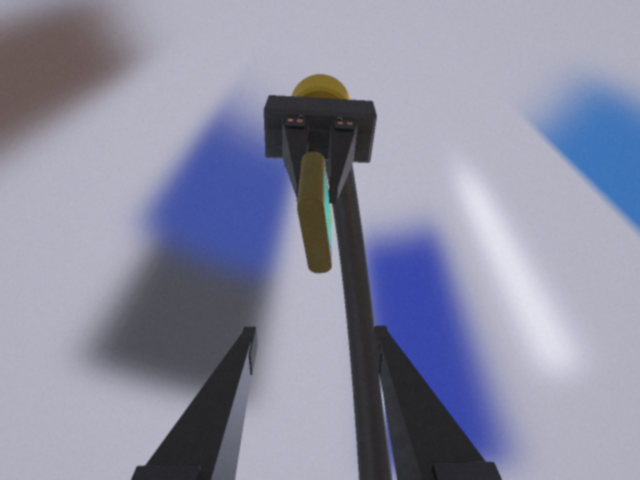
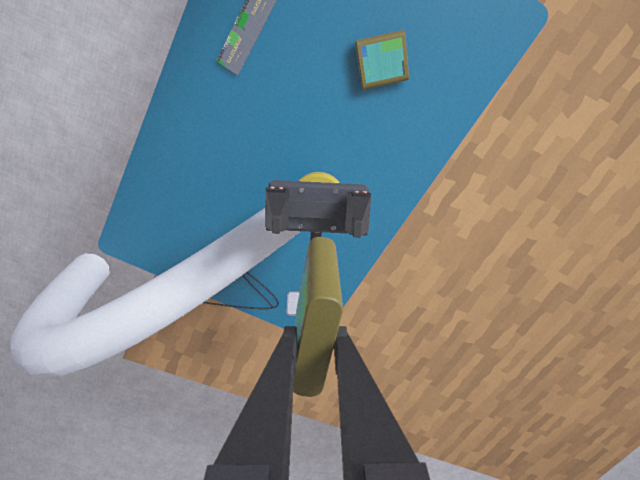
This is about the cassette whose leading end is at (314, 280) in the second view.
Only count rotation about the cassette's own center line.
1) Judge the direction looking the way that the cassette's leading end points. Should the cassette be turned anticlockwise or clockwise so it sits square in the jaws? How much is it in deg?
10 deg anticlockwise
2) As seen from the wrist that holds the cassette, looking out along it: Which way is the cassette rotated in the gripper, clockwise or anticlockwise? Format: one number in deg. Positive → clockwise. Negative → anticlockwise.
10
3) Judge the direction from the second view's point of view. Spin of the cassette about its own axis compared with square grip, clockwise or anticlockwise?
clockwise
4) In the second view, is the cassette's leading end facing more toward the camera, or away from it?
away
